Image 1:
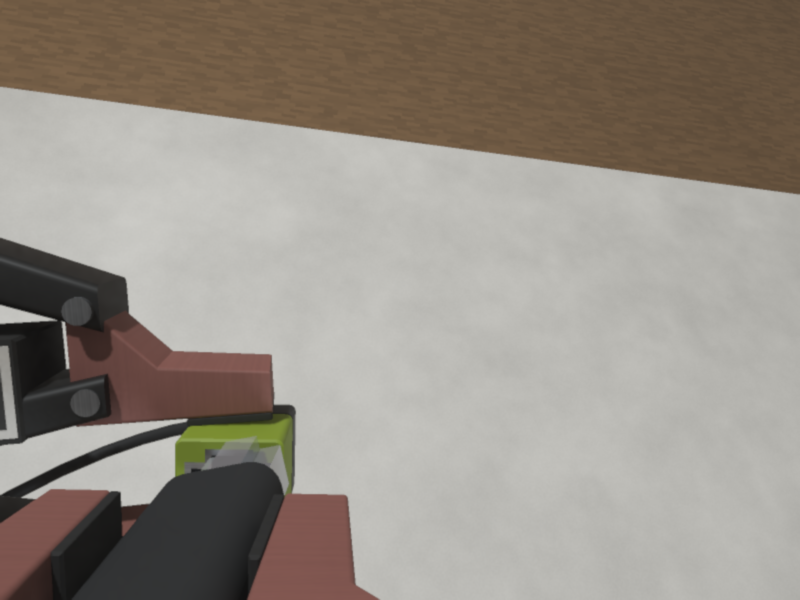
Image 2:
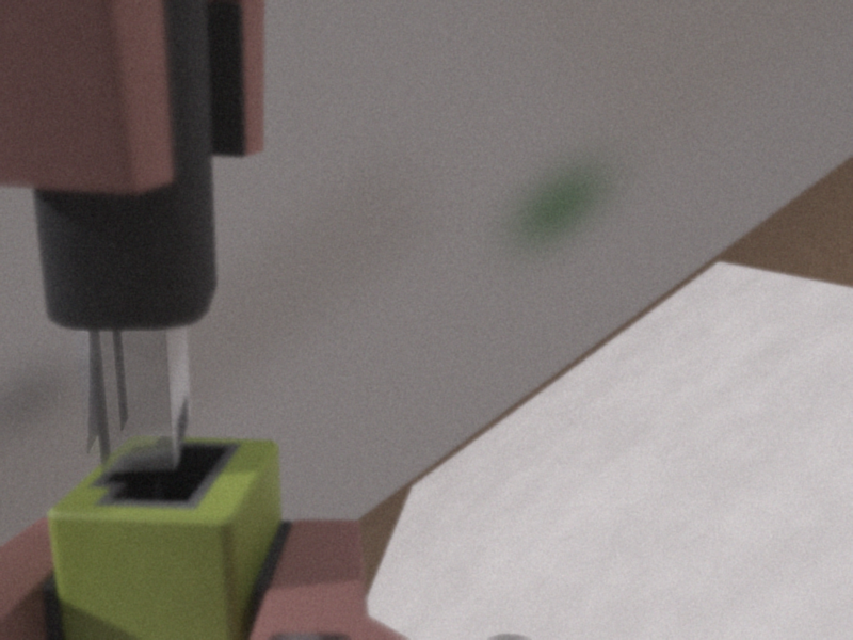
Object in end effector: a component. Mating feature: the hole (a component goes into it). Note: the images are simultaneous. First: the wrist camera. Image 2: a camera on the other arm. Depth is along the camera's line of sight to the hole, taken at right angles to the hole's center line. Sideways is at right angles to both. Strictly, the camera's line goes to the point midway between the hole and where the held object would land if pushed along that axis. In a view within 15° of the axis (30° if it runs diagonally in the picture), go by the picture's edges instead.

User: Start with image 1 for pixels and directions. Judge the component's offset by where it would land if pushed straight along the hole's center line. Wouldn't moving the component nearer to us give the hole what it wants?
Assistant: No

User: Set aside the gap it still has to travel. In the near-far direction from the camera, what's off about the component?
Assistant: It's too near the camera.

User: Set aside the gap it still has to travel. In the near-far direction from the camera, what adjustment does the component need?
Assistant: Move it farther from the camera.

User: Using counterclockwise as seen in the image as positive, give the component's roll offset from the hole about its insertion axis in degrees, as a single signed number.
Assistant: 13

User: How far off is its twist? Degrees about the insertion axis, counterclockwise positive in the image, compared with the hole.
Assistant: +13

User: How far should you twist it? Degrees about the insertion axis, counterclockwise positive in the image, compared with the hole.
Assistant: -13

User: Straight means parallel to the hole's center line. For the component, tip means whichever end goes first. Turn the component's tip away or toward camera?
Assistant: away

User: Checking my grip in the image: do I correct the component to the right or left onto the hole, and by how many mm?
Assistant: Left, 1.7 mm

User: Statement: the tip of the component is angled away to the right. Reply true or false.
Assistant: true

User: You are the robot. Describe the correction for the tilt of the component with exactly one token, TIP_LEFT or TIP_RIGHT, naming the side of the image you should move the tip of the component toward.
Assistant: TIP_LEFT
